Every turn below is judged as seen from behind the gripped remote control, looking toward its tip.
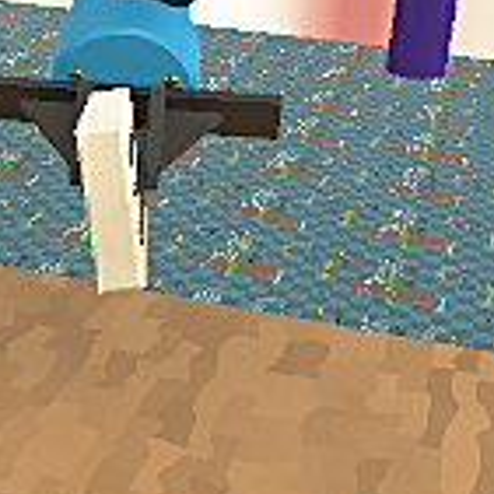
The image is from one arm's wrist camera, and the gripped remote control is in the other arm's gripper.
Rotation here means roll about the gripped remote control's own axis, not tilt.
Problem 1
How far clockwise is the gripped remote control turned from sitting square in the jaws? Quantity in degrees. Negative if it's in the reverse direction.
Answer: 11.9
